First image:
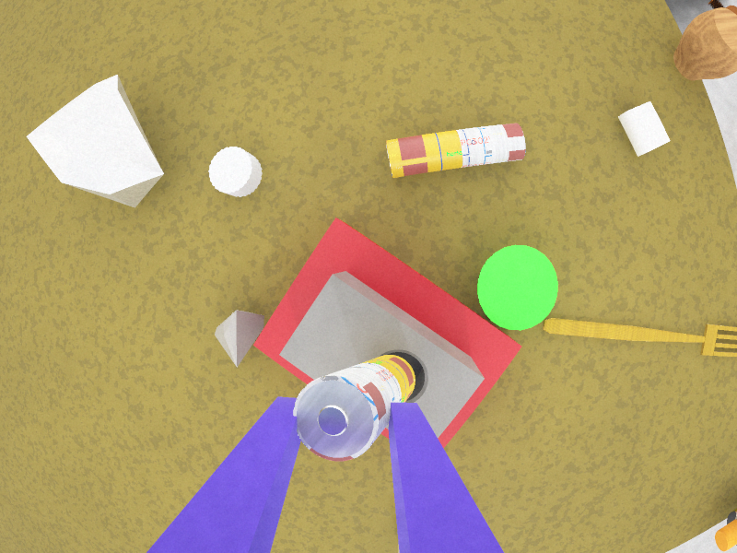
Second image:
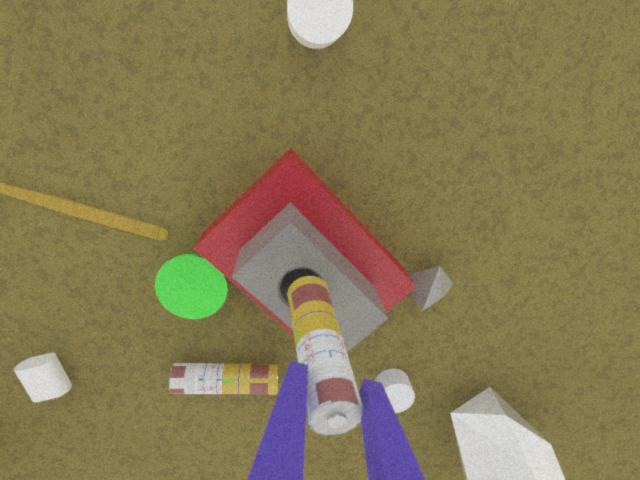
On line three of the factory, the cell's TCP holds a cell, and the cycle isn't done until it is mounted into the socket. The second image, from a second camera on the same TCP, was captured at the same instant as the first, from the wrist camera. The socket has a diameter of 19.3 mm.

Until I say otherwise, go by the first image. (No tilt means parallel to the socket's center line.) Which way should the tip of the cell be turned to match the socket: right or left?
Left
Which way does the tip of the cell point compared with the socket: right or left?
Right
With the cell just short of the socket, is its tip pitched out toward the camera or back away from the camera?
Back away from the camera
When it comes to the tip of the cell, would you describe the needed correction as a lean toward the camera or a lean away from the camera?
Toward
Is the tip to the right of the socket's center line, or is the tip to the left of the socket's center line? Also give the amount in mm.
left, 3 mm
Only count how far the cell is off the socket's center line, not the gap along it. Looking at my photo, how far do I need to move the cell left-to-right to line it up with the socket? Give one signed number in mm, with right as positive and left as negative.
+3 mm
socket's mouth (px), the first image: [398, 378]
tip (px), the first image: [389, 380]
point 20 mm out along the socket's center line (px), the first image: [396, 397]
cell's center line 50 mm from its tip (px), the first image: [353, 406]
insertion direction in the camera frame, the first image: [0.10, -0.05, 0.99]
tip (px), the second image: [307, 291]
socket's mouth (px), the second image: [301, 288]
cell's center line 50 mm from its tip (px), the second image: [327, 380]
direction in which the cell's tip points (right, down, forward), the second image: [-0.17, -0.52, 0.84]
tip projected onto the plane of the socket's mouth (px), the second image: [307, 290]
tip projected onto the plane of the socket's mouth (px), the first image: [390, 378]
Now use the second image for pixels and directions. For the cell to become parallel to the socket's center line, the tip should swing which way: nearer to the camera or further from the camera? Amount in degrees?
further, 11 deg
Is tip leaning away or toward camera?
toward
